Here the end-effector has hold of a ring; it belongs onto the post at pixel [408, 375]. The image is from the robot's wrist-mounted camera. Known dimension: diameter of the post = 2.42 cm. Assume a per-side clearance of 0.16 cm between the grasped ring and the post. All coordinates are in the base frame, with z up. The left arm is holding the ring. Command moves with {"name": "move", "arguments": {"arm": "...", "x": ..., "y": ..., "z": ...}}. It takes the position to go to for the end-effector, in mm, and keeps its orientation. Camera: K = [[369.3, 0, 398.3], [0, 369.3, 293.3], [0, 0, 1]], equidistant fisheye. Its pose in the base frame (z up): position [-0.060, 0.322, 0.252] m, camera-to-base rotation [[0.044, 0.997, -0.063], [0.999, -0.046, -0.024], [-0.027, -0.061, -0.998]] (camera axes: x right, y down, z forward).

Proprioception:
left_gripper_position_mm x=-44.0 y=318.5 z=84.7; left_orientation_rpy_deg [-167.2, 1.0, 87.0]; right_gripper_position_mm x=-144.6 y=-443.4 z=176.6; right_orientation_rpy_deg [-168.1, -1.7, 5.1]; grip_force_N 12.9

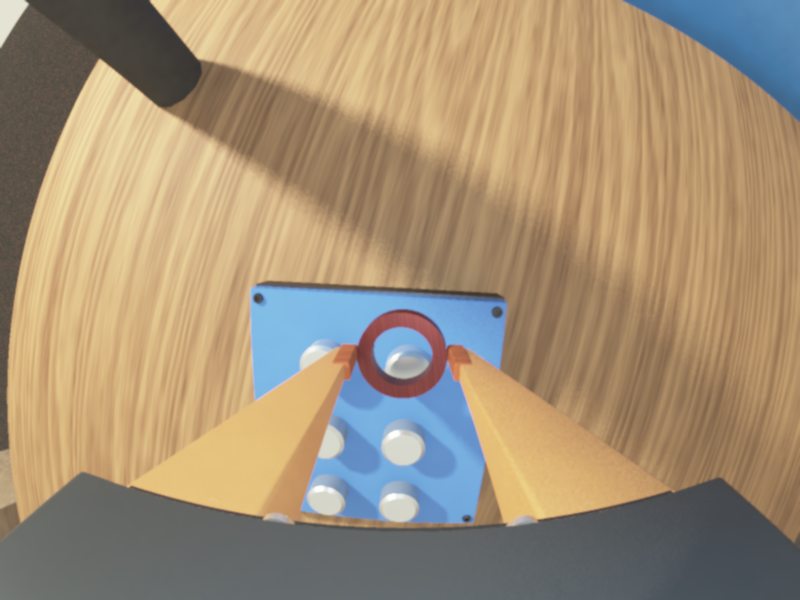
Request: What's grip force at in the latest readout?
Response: 12.9 N
